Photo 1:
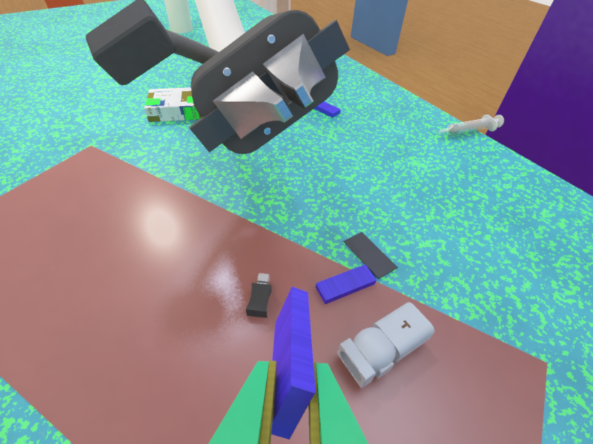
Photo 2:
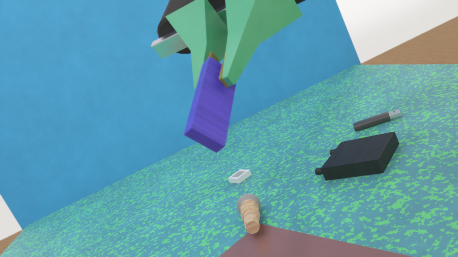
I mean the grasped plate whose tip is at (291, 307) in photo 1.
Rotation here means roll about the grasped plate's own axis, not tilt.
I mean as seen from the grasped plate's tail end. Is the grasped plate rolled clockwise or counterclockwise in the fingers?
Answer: clockwise

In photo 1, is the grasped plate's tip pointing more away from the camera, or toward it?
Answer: away
